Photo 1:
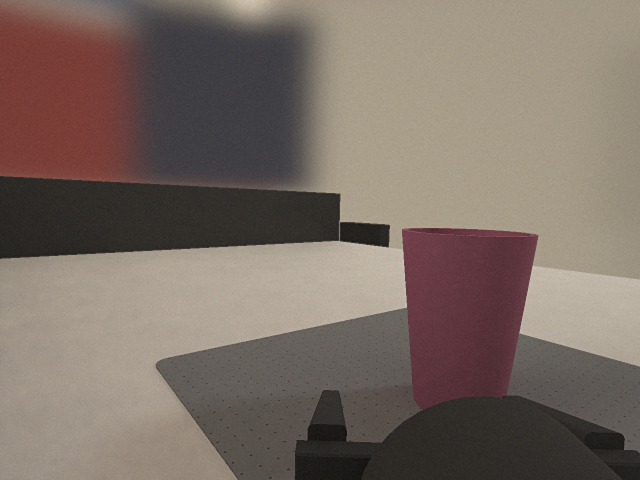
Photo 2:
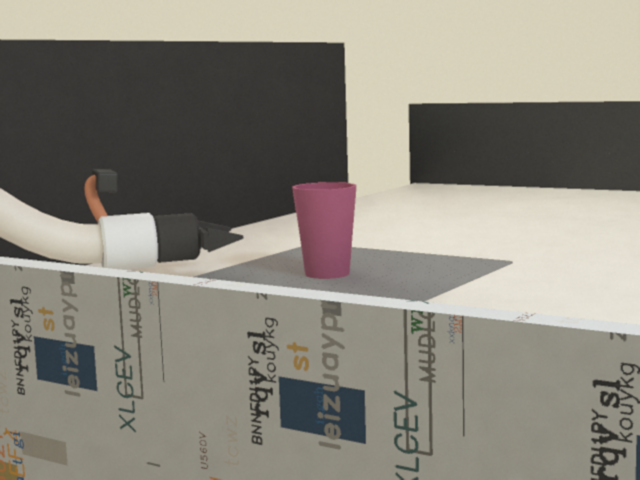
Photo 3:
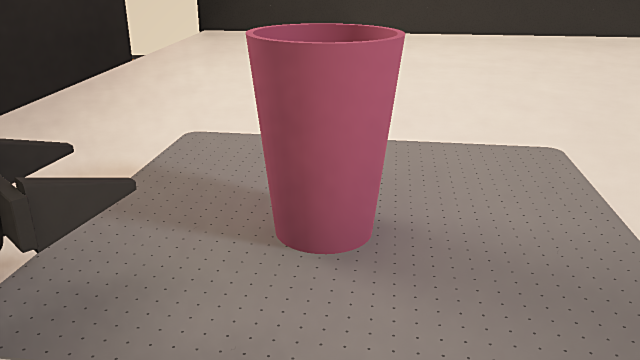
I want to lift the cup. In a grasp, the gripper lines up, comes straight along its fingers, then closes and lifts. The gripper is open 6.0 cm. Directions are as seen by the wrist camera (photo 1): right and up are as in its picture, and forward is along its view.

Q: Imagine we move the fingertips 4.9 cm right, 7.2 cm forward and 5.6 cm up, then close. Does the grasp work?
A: No.

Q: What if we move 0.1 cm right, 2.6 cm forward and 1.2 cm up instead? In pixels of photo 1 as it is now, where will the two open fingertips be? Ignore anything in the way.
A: (337, 342) and (474, 346)

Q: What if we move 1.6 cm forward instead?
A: (337, 379) and (483, 383)

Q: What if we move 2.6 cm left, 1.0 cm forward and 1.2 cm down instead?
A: (272, 414) and (424, 418)

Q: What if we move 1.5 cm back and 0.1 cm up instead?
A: (341, 411) and (523, 416)

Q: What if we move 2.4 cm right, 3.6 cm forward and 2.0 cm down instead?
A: (387, 406) and (517, 410)

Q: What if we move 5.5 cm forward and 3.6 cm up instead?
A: (334, 281) and (451, 284)

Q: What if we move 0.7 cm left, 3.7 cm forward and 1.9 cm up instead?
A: (320, 322) and (448, 325)

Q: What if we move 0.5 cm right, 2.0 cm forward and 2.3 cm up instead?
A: (348, 321) and (490, 324)
